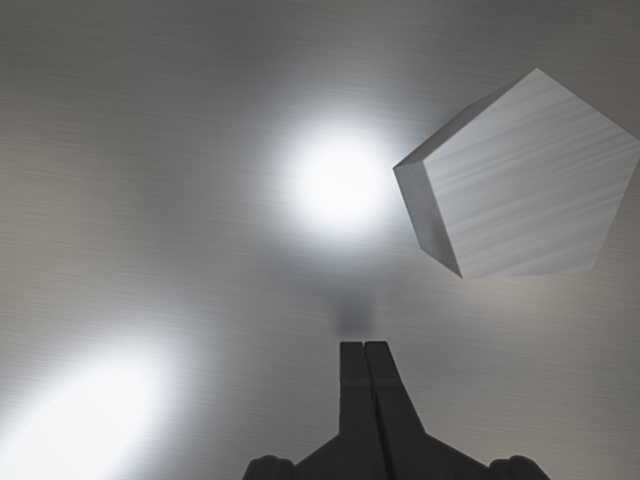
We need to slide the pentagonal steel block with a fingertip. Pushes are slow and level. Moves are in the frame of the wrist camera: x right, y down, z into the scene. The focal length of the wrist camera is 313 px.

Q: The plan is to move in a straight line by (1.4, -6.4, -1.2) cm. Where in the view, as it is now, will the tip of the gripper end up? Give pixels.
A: (420, 144)

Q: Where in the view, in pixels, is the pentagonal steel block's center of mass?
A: (491, 187)

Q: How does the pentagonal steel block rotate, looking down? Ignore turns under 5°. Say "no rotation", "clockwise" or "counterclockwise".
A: clockwise
